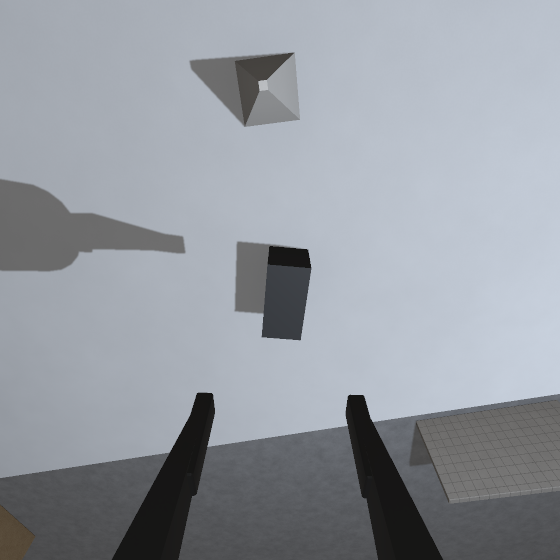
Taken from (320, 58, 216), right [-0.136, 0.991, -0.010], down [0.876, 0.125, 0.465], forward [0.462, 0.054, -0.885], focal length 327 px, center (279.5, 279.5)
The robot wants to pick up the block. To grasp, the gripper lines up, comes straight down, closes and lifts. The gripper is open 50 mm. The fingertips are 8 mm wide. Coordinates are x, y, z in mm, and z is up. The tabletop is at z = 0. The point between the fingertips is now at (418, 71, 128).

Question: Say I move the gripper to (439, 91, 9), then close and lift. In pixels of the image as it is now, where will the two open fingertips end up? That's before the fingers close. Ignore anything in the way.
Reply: (271, 295) and (339, 296)

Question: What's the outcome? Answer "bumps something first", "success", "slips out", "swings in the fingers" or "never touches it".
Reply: bumps something first

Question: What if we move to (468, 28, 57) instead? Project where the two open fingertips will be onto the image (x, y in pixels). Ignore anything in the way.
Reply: (163, 360) and (242, 361)

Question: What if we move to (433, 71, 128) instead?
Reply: (212, 427) and (337, 429)
